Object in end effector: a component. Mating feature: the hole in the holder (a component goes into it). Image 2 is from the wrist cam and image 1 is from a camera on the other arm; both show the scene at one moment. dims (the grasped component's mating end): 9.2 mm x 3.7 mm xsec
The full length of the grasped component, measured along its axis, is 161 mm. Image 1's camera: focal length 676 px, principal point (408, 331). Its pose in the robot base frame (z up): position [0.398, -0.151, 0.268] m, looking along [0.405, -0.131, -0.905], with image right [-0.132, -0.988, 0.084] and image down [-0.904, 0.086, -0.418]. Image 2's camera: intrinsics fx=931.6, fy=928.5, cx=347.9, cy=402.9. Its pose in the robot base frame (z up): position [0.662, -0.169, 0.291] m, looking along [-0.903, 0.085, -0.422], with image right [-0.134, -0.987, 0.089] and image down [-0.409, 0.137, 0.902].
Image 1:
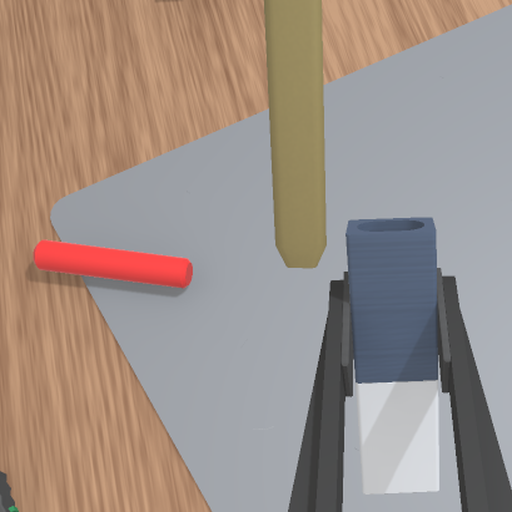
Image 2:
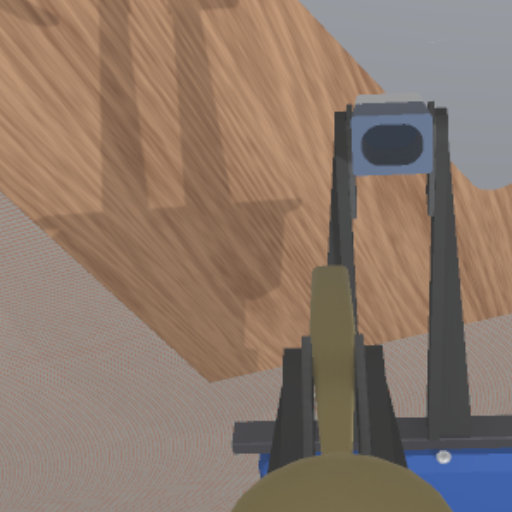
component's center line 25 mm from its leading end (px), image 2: (330, 293)
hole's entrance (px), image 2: (392, 145)
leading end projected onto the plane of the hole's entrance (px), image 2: (330, 269)
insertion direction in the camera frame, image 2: [0.03, -0.38, 0.92]
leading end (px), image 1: (301, 266)
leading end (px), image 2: (330, 269)
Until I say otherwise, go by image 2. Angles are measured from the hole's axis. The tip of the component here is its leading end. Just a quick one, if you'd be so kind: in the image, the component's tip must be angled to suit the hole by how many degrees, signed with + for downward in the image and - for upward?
-1.9°
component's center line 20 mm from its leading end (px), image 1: (298, 154)
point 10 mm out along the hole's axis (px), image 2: (392, 150)
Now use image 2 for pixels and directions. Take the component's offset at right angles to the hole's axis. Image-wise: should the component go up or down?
Up
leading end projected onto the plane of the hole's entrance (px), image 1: (301, 269)
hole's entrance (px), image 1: (390, 225)
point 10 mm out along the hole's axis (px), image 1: (389, 181)
